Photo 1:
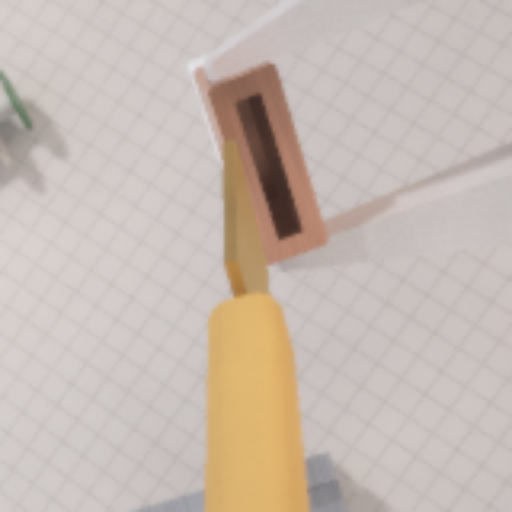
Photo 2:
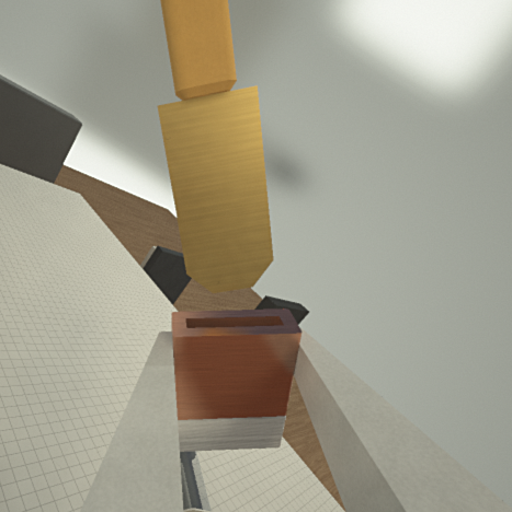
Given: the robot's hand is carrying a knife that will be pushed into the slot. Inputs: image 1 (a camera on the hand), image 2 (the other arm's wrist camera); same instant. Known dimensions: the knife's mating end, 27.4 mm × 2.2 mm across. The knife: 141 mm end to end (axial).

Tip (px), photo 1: [245, 187]
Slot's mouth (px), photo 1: [270, 168]
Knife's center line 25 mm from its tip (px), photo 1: [247, 244]
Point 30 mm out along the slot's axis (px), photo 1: [294, 200]
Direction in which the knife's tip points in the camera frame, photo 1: [0.09, -0.60, 0.79]
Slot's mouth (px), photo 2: [234, 321]
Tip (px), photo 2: [232, 289]
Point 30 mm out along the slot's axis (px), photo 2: [241, 232]
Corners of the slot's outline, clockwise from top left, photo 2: [185, 318], [279, 316], [284, 325], [186, 328]
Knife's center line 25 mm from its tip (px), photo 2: [222, 212]
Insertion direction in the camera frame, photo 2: [0.00, 0.87, 0.48]
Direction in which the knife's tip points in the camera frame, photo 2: [0.17, 0.93, 0.33]
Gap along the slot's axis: 8 mm
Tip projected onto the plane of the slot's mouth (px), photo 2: [230, 311]
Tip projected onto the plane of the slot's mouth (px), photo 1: [240, 179]
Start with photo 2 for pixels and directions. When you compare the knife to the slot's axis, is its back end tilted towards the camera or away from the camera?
Away
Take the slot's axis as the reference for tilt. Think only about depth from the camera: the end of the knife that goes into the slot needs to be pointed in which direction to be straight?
Away from the camera
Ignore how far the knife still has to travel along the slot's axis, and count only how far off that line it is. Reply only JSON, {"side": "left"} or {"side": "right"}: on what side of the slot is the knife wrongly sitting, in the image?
{"side": "left"}
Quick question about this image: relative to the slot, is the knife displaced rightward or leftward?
It's displaced leftward.
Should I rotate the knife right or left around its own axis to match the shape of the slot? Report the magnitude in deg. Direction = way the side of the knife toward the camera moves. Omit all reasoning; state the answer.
3 deg right
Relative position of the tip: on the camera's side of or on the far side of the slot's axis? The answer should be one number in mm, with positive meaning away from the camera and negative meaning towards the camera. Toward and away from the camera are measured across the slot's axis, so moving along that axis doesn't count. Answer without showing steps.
+6
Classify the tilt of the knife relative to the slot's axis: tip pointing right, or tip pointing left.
Right
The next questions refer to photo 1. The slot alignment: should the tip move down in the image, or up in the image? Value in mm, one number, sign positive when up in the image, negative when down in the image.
+2
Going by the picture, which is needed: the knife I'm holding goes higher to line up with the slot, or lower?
higher
